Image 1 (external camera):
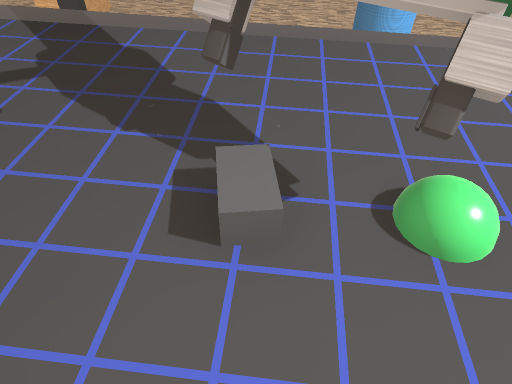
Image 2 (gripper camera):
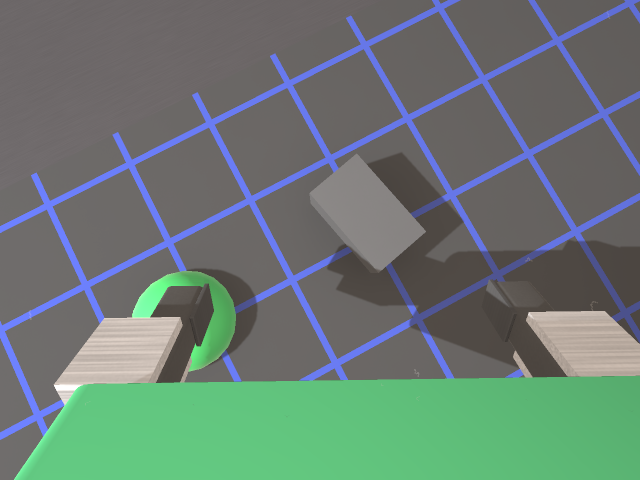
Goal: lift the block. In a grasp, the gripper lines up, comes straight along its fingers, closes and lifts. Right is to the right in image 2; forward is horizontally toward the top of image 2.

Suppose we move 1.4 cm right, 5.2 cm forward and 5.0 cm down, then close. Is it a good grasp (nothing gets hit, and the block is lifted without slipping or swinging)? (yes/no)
yes

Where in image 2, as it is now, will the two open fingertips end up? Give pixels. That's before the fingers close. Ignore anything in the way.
[268, 193] and [463, 191]

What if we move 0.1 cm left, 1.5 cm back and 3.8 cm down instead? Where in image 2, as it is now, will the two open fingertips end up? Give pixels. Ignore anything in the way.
[231, 323] and [447, 320]

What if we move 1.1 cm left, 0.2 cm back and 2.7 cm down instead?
[206, 297] and [434, 294]
